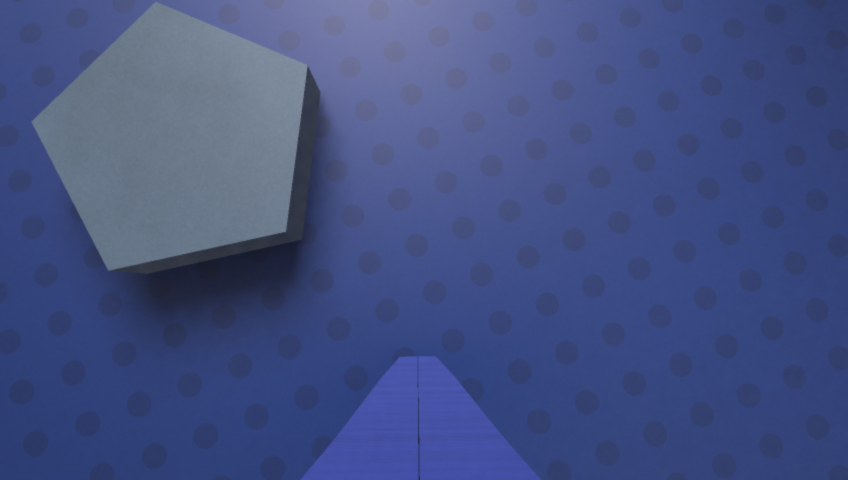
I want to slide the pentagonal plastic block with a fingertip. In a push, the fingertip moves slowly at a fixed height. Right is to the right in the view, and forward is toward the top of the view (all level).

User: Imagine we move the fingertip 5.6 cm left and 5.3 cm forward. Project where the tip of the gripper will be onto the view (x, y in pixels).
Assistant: [212, 163]

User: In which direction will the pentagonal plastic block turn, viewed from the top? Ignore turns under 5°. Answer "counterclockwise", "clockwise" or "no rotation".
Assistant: no rotation

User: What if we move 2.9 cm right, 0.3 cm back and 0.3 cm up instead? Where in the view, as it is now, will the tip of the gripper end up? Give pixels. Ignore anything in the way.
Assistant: [532, 377]
